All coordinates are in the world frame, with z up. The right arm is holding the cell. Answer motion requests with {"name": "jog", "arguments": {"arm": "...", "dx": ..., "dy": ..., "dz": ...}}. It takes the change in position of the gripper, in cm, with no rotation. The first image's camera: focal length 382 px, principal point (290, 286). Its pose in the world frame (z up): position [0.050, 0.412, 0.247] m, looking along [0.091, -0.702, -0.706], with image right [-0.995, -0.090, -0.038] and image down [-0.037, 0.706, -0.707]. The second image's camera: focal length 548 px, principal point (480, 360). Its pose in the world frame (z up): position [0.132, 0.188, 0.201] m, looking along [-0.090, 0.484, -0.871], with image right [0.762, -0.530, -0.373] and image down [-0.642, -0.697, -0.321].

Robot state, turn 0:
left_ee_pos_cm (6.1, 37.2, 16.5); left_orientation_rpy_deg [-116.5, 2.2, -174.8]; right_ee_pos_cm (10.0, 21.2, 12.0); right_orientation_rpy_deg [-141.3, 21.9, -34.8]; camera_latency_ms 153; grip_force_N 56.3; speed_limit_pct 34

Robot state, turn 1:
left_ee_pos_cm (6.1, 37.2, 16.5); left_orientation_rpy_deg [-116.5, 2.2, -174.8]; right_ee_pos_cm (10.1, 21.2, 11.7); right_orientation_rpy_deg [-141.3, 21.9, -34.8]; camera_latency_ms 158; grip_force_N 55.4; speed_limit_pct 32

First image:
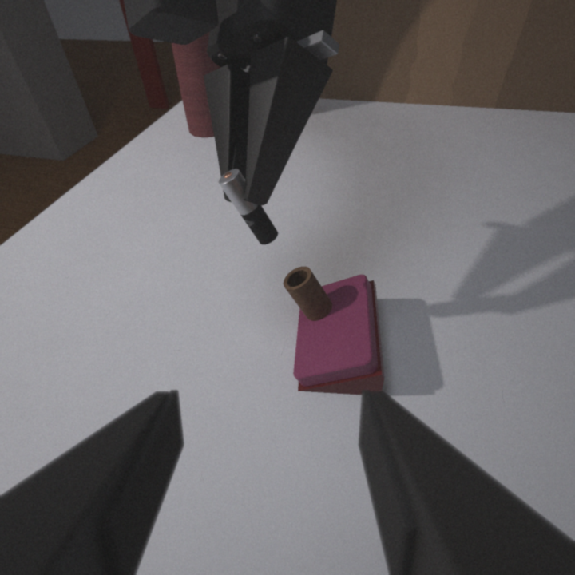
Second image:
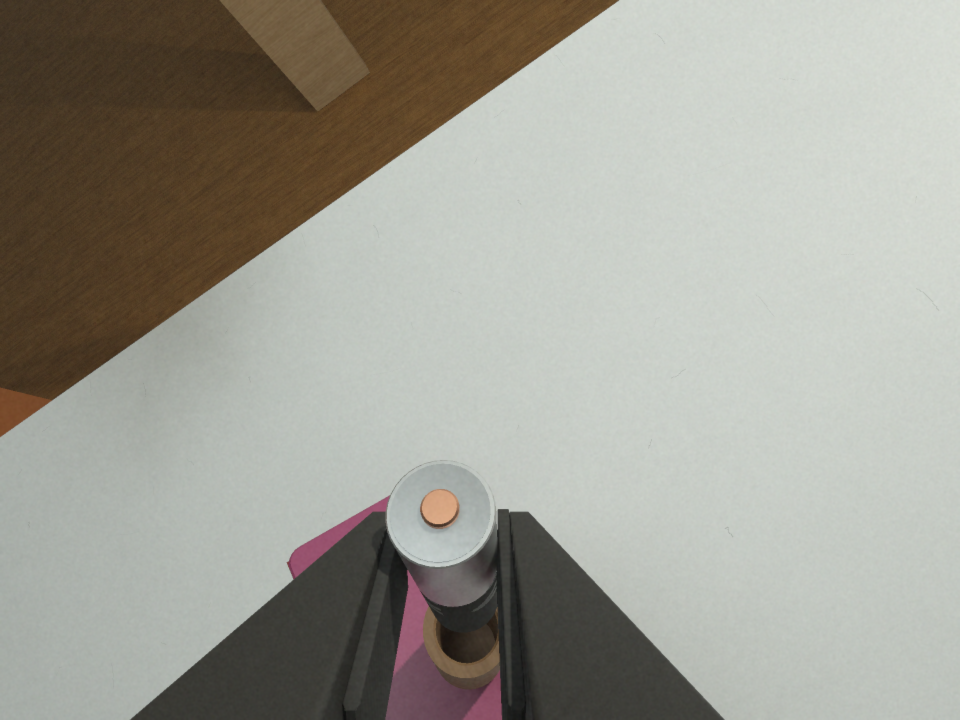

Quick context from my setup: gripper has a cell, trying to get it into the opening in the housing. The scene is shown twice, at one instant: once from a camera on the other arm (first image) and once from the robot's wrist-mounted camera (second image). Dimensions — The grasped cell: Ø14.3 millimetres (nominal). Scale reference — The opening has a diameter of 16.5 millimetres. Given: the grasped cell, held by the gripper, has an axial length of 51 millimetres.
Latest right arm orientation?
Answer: [-141.3, 21.9, -34.8]
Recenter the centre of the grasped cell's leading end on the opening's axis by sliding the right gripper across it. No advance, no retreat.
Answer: {"name": "jog", "arguments": {"arm": "right", "dx": 0.0, "dy": 0.0, "dz": 0.0}}
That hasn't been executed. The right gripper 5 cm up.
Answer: {"name": "jog", "arguments": {"arm": "right", "dx": 0.0, "dy": 0.0, "dz": 5.0}}
